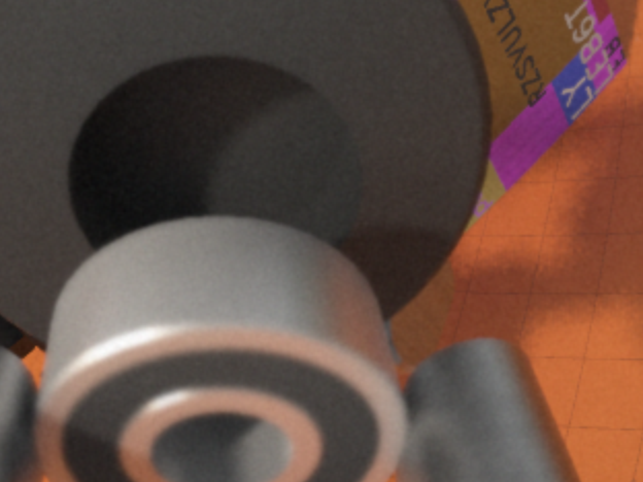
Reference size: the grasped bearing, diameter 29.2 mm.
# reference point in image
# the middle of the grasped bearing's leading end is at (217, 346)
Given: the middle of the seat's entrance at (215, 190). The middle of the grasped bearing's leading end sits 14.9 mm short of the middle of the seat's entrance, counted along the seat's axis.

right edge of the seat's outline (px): (362, 190)
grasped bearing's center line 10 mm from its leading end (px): (220, 429)
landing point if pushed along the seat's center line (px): (218, 251)
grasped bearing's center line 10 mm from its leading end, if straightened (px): (216, 425)

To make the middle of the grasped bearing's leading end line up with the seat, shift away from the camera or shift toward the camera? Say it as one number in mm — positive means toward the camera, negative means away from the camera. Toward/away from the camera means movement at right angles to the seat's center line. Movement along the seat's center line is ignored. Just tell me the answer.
+7.5

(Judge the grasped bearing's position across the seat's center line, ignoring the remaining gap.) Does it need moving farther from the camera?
No.

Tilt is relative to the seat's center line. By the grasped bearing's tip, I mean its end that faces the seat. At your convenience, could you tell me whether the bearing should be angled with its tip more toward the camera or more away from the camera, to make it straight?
Away

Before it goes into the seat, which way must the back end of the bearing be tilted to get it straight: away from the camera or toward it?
The back end must be tilted 3° toward the camera.

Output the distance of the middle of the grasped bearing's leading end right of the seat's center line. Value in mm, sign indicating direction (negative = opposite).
+0.4
